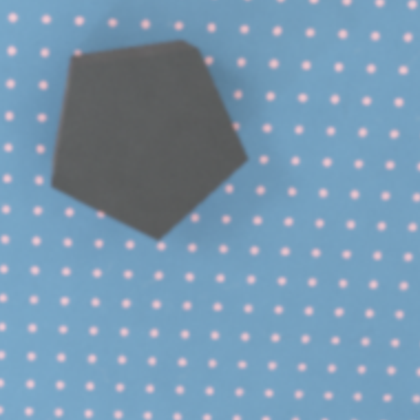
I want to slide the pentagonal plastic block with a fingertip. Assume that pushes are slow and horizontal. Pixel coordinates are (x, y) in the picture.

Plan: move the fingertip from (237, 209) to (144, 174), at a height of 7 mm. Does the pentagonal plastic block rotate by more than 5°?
Yes.
